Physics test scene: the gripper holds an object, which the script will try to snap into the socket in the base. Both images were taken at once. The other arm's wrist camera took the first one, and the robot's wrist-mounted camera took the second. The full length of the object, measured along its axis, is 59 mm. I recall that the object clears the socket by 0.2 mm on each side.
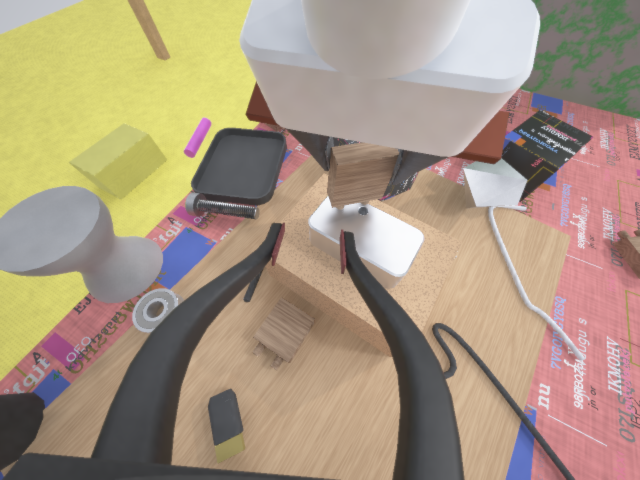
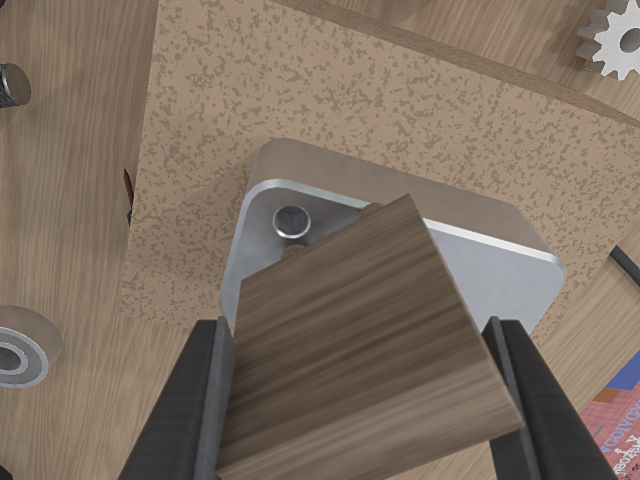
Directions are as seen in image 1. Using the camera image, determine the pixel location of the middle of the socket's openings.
x=351, y=204
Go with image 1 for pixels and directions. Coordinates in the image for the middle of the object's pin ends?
x=352, y=203
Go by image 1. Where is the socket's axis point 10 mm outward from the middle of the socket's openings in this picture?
x=353, y=197
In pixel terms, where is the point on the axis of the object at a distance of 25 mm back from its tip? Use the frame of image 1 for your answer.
x=356, y=184
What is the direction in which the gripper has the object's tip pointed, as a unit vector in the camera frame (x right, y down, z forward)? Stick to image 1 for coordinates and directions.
[-0.03, 0.45, 0.89]
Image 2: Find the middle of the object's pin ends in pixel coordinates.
x=334, y=236
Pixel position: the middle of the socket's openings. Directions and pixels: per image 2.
x=334, y=233
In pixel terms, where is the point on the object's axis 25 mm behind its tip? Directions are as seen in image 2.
x=344, y=300
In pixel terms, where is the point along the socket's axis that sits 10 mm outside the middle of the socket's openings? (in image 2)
x=336, y=254
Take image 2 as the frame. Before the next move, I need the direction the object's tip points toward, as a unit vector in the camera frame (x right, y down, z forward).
[-0.06, -0.53, 0.85]
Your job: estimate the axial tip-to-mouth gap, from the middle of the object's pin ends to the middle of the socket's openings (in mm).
2
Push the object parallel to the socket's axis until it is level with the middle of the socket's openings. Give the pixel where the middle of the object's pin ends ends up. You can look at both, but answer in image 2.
x=334, y=233
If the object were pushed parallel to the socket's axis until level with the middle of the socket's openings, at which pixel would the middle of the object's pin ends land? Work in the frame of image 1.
x=351, y=204
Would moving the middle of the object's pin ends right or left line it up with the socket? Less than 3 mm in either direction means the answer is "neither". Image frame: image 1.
neither
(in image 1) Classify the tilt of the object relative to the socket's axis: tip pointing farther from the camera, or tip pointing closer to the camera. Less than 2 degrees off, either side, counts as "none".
none
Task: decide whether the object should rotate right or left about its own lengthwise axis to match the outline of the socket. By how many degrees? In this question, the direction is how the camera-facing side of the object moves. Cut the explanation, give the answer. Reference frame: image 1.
47.6 degrees left
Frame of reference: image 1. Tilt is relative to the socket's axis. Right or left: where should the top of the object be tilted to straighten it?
left
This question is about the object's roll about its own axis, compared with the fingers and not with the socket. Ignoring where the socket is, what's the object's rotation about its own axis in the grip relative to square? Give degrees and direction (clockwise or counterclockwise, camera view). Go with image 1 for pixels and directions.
30.1° counterclockwise
